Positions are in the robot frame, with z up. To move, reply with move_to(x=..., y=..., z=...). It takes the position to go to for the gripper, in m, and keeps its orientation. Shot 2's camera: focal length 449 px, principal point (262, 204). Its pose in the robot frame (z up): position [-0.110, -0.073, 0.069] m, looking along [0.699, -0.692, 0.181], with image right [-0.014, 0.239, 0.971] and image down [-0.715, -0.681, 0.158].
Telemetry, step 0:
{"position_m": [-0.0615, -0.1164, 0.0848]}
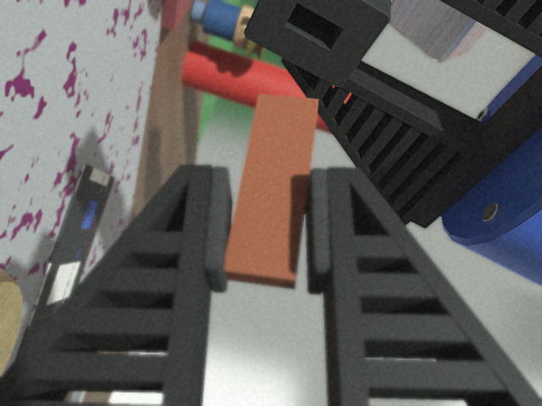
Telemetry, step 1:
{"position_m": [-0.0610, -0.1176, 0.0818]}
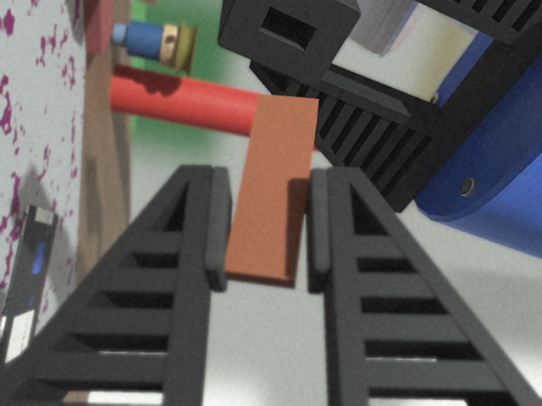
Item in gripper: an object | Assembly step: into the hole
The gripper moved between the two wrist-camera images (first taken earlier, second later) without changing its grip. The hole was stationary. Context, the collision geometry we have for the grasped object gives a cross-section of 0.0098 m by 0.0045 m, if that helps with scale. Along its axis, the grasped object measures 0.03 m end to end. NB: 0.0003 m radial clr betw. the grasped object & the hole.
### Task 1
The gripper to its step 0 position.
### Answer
move_to(x=-0.0615, y=-0.1164, z=0.0848)

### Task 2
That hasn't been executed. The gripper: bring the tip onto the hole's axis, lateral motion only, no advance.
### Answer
move_to(x=-0.0610, y=-0.1155, z=0.0823)
